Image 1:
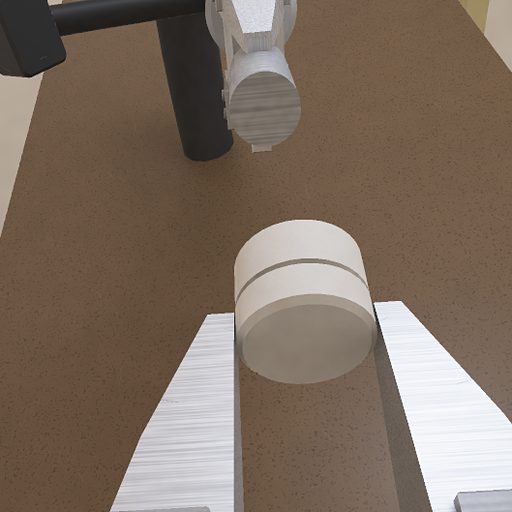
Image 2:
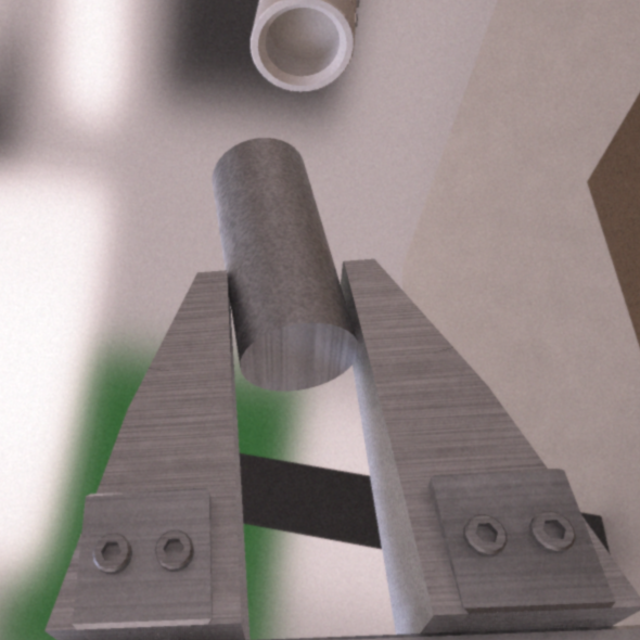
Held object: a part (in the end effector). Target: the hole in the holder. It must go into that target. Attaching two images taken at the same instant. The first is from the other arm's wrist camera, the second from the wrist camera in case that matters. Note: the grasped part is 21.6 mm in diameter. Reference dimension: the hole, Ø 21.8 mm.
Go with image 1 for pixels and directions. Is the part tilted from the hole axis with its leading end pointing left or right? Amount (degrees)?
1.5° right
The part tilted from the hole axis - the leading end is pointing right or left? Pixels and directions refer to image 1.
Right
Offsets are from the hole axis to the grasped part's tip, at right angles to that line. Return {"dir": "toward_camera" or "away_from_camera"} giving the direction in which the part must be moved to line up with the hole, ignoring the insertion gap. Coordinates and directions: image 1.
{"dir": "away_from_camera"}
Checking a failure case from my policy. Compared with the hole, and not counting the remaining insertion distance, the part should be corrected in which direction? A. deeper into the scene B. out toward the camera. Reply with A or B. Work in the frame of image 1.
A
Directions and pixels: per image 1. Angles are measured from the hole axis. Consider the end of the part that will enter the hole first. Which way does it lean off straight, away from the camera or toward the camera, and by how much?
Toward the camera, 14.8°
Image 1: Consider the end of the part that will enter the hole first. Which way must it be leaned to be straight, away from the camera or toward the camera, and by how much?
Away from the camera, 14.8°
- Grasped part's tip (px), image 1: (265, 110)
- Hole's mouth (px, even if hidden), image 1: (297, 268)
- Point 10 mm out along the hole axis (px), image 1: (294, 240)
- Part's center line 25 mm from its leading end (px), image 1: (261, 90)
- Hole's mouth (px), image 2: (301, 47)
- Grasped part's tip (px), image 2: (258, 176)
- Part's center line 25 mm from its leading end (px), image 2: (275, 254)
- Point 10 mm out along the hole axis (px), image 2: (298, 66)
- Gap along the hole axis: 62.5 mm
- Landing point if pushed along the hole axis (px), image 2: (283, 32)
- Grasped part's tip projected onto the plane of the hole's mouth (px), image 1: (277, 253)
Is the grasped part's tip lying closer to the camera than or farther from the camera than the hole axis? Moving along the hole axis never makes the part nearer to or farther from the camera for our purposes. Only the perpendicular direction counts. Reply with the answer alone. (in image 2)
Closer
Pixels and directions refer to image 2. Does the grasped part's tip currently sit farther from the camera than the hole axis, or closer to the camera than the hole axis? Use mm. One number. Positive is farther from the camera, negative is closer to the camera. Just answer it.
-3.8
